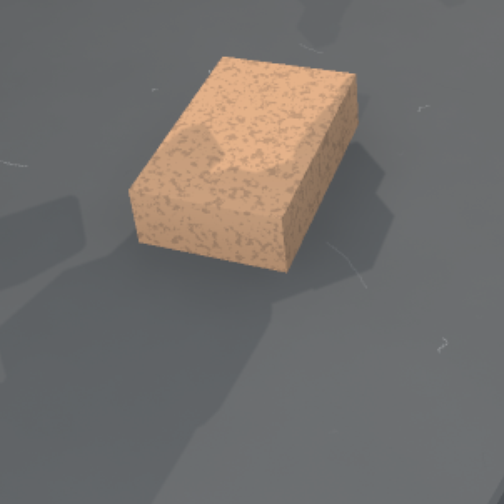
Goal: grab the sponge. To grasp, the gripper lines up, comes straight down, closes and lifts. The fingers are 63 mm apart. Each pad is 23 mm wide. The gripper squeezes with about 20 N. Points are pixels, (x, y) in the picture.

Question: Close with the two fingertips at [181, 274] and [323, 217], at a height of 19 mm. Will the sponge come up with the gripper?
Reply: No
